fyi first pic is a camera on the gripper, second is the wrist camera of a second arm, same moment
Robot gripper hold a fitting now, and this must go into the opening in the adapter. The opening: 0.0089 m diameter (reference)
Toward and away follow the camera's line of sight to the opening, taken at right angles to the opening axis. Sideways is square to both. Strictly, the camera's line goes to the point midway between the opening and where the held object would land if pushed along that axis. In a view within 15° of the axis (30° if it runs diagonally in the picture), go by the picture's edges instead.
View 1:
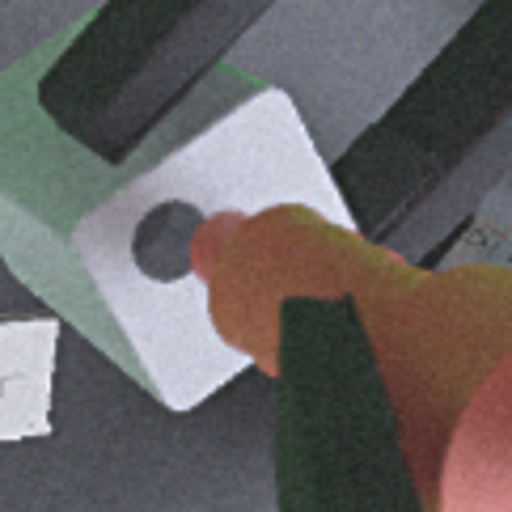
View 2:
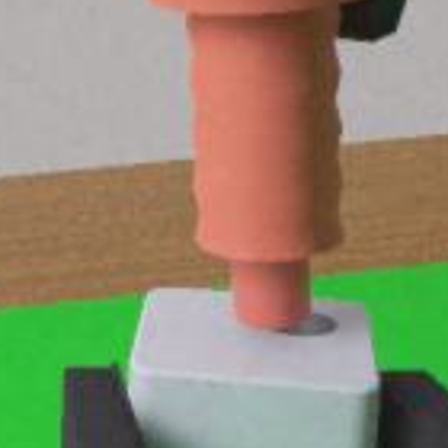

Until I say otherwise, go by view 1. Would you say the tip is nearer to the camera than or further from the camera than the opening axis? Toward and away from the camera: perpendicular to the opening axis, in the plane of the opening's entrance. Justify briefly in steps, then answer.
View 1: tip at [222, 247], opening at [170, 241]
View 2: tip at [272, 315], opening at [298, 322]
Let g be the gap along the axis, d the offset away from view 1's camera, and s the offset downward in view 1
s ≈ -2.5 mm
In view 1 it looks 4.8 mm out along the axis: 0.53 g + 0.85 d + 0.01 s = 4.8
In view 2 it looks 0.4 mm out along the axis: 0.94 g - 0.15 d + 0.31 s = 0.4
Solving: g = 2.0 mm, d = 4.5 mm
Answer: further
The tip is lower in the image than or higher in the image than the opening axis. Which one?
higher
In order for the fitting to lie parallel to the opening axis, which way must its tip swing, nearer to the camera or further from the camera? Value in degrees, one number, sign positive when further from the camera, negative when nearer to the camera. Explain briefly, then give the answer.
Tip at [222, 247]
30 mm back along its center line: [402, 358]
If it were straight, that would be at [377, 348]
The difference has a component of 28.3 px further from the camera
At about 8.84 px/mm, that's 28.3 / 8.84 = 3.2 mm
Its tail end leans asin(3.2 / 30) = 6° that way, so its tip points nearer to the camera
Answer: +6
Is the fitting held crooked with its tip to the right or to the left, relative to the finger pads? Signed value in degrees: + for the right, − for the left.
-29
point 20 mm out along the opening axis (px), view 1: [263, 305]
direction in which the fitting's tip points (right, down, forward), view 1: [-0.49, -0.23, 0.84]
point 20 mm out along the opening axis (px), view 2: [310, 153]
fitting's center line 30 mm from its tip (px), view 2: [263, 56]
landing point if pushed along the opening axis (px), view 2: [271, 332]
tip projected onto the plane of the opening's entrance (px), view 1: [214, 241]
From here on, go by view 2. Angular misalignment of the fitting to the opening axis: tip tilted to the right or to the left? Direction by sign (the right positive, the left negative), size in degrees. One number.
+5
